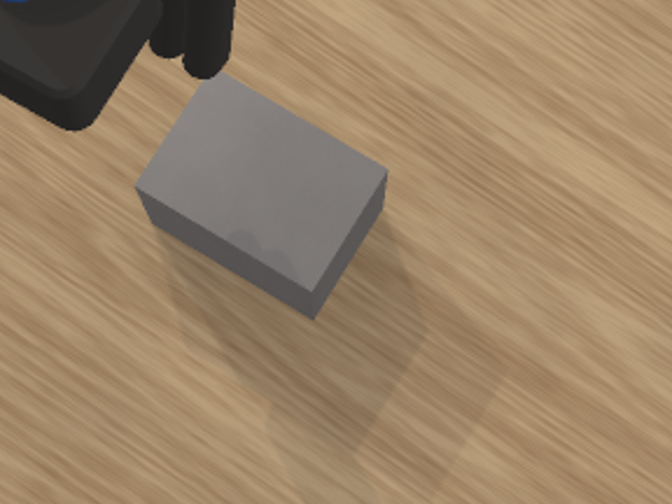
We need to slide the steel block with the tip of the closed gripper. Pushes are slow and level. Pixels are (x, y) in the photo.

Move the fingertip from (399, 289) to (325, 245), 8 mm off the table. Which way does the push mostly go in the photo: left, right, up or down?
left

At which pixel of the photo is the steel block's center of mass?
(264, 197)

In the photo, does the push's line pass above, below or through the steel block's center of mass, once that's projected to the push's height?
Through it

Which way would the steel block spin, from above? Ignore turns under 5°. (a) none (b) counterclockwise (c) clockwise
a
